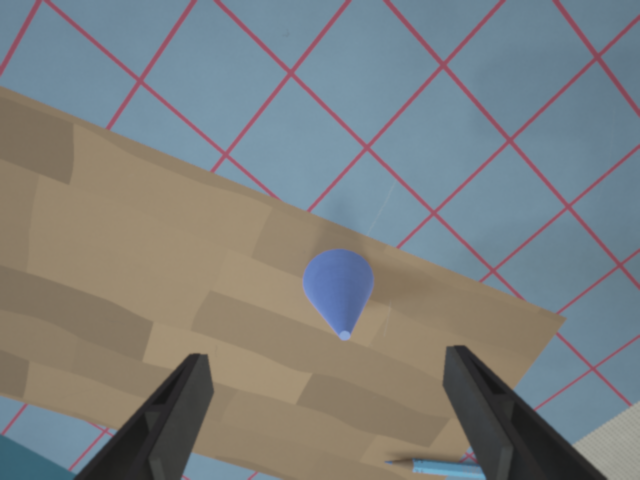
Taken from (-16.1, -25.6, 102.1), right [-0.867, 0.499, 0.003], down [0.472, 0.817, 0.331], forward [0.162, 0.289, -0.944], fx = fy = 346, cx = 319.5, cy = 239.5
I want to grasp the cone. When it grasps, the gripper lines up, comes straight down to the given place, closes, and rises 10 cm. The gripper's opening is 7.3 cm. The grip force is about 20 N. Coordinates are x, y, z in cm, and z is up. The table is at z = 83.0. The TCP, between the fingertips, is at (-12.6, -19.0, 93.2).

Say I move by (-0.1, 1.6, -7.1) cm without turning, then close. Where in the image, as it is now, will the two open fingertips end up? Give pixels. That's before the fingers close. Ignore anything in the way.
(271, 298) and (411, 294)

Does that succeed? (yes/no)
yes

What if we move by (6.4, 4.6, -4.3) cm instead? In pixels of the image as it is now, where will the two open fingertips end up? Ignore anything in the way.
(187, 429) and (332, 425)

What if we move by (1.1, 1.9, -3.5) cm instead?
(239, 358) and (408, 352)
